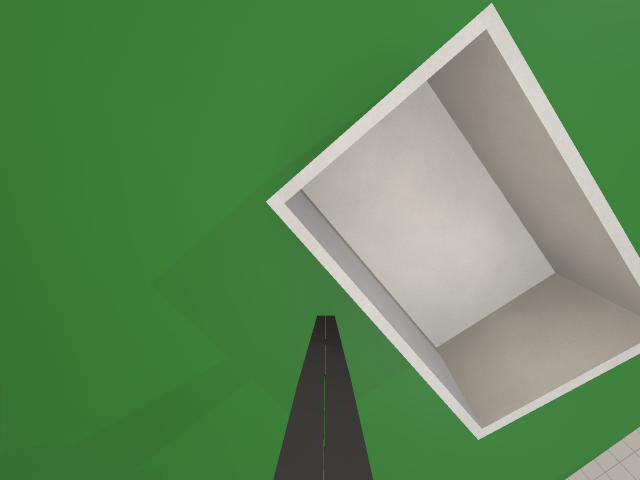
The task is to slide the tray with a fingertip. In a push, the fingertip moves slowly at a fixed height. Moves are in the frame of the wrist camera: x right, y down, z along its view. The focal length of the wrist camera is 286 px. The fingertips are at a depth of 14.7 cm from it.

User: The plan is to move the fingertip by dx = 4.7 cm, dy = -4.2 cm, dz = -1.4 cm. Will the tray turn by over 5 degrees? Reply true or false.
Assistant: false
